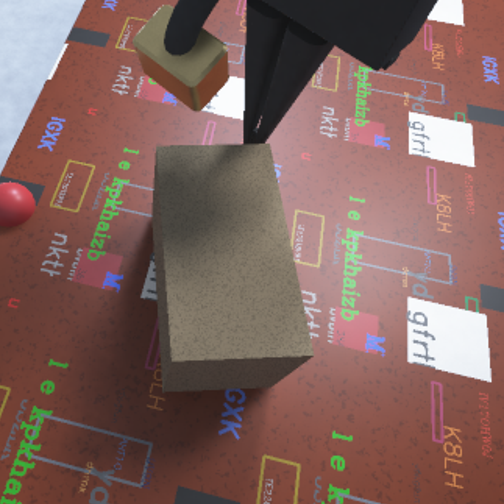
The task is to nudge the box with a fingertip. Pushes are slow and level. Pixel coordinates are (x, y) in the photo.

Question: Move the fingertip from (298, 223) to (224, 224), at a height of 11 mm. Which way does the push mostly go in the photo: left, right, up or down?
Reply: left

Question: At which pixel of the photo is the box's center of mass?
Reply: (215, 270)

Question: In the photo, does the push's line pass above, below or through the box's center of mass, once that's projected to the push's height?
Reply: Above it

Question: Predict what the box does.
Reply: It slides, and turns counterclockwise by about 20° (seen from above).
